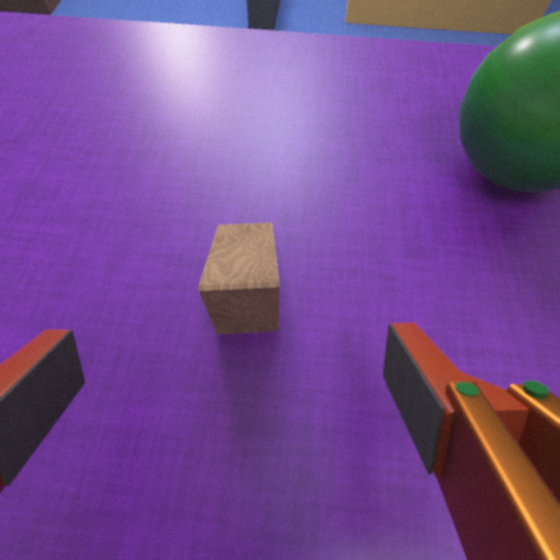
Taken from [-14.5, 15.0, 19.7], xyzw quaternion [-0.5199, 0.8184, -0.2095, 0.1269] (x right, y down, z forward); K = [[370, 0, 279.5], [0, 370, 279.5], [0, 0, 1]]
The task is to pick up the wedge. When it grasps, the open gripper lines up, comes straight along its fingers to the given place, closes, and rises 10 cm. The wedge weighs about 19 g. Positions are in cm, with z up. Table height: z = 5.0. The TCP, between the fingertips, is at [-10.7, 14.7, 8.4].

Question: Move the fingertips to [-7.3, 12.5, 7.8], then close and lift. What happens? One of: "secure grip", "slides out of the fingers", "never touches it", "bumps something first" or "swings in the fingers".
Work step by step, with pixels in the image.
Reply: Open fingertips: [127, 256] and [379, 252]
Their height above the table: 2.8 cm
Way in: clear.
The fingers overlap it by 2.5 cm from their tips.
Width at the pads: 2.6 cm
Once gripped, the pads press on it head-on.
Weight: about 19 g
Center of mass: [244, 276]
The pads can hold that.
Answer: secure grip

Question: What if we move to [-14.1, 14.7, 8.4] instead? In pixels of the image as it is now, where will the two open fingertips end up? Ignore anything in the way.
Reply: [103, 465] and [451, 456]

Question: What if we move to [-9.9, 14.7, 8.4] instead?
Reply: [74, 332] and [370, 326]
